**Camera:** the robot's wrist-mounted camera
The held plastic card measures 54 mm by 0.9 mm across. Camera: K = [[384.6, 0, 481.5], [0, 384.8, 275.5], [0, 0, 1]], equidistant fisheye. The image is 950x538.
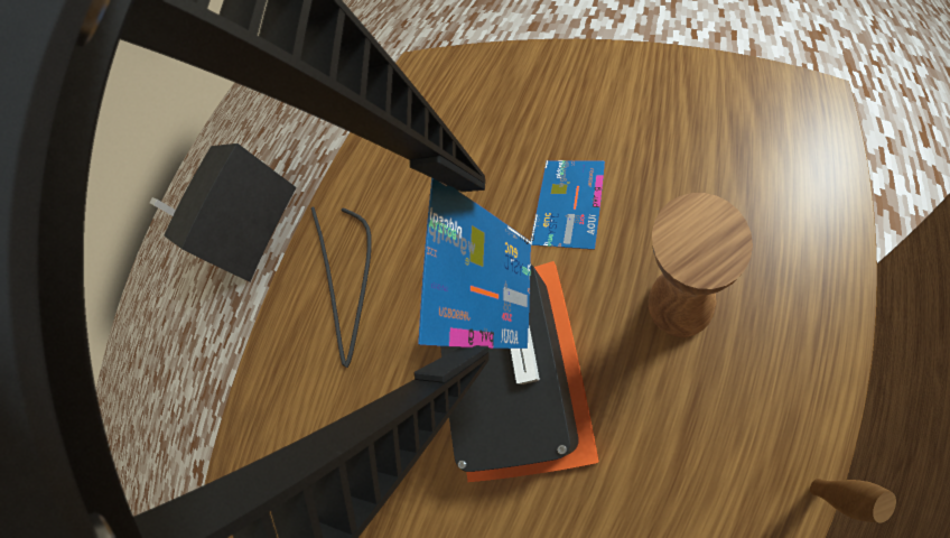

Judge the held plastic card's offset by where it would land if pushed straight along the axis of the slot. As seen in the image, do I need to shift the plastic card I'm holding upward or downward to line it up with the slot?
downward
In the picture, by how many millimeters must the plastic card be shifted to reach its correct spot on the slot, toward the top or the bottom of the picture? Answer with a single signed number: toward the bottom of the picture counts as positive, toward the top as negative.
+5 mm
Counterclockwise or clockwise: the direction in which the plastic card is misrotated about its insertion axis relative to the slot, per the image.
clockwise
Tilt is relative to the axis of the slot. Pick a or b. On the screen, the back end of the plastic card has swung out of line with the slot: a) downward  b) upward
a
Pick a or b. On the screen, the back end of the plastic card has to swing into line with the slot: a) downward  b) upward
b
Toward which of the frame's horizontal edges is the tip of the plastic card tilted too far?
Toward the top edge
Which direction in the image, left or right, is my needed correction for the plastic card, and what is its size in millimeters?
Left, 21 mm
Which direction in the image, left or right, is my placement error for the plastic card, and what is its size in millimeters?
Right, 21 mm
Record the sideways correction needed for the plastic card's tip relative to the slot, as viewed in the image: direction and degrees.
Left, 7°
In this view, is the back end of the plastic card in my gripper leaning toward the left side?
Yes
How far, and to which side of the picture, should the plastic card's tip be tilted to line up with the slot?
7° to the left
